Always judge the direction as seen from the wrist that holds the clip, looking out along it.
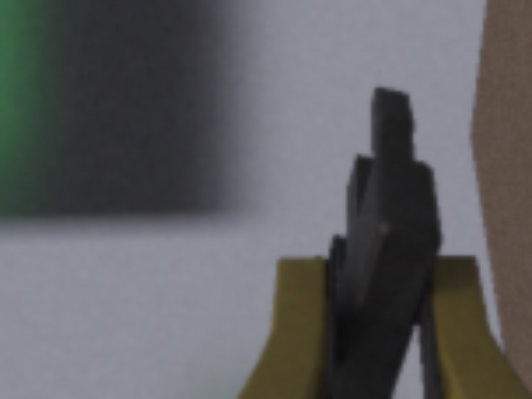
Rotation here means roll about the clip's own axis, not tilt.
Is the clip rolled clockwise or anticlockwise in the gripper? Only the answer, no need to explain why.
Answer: clockwise
